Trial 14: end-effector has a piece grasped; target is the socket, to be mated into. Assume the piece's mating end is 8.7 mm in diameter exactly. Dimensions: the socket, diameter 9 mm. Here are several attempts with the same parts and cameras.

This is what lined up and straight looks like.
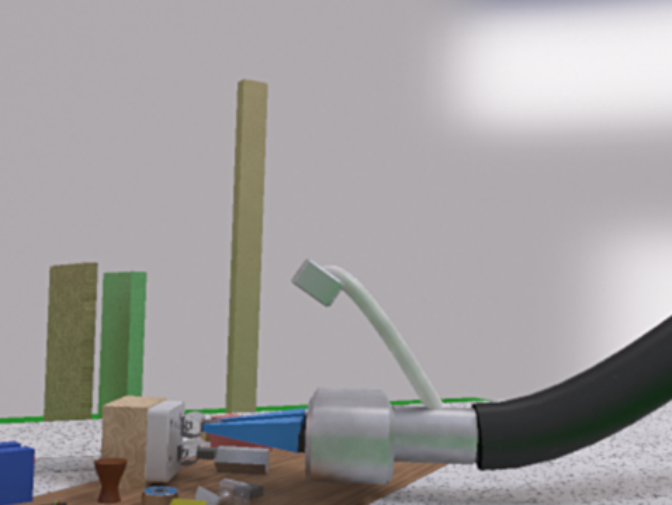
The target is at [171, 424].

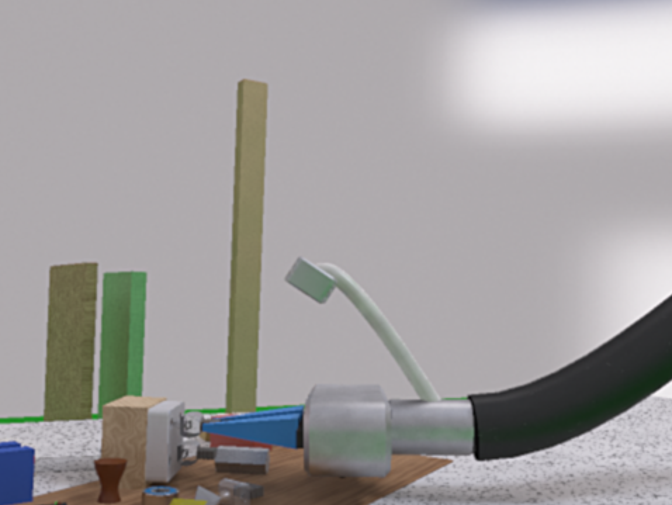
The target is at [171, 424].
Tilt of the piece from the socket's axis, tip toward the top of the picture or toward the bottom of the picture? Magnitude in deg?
0°

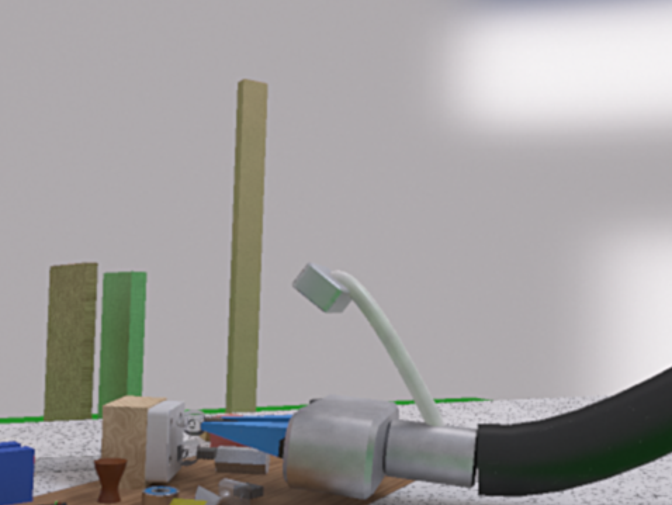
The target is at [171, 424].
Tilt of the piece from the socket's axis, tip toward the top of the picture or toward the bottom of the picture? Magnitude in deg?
2° down

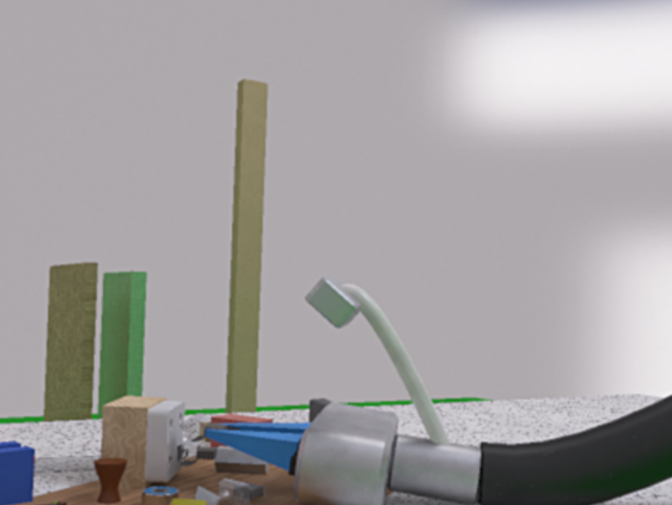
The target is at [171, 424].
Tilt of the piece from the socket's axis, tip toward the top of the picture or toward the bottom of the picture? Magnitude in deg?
7° up

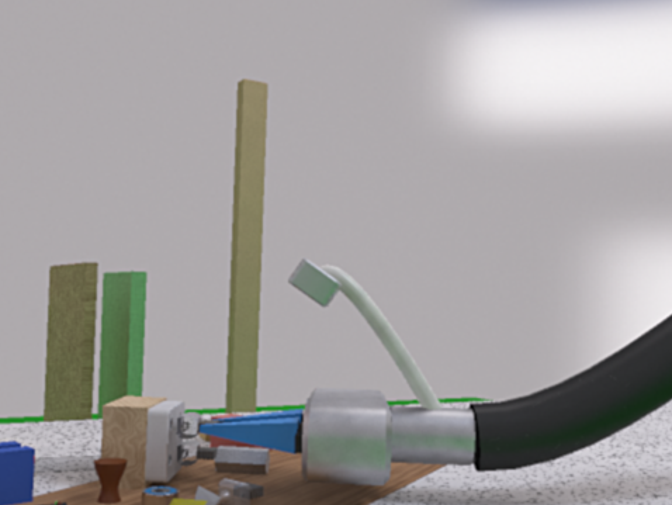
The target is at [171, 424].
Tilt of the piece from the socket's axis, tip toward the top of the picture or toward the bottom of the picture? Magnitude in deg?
0°

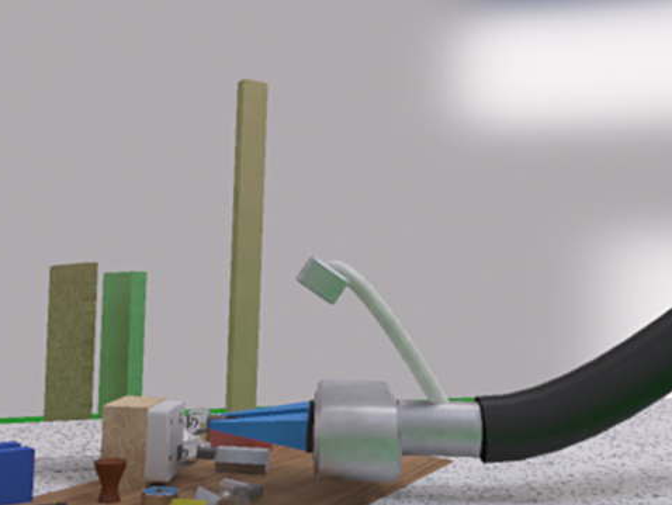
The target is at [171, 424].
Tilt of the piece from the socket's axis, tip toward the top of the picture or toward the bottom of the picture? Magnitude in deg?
1° down

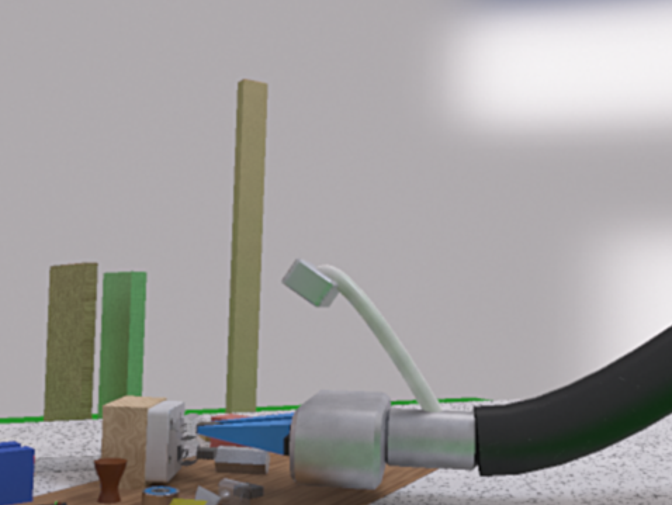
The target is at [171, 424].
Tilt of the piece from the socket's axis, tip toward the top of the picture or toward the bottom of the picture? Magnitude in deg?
0°

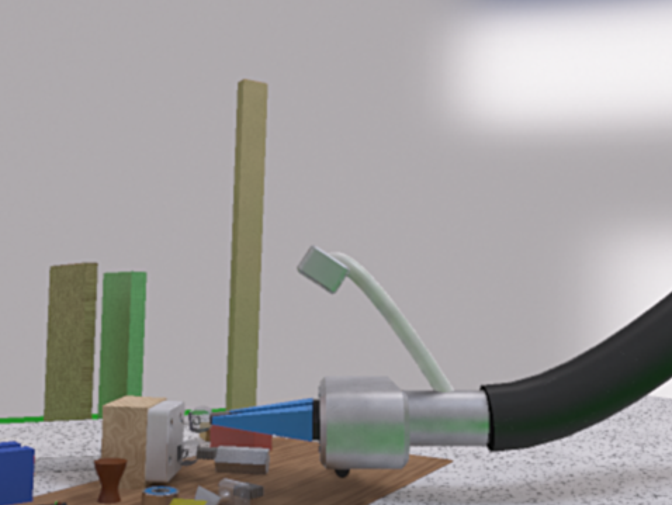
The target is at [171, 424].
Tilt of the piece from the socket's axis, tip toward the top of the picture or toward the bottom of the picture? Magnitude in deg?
7° down
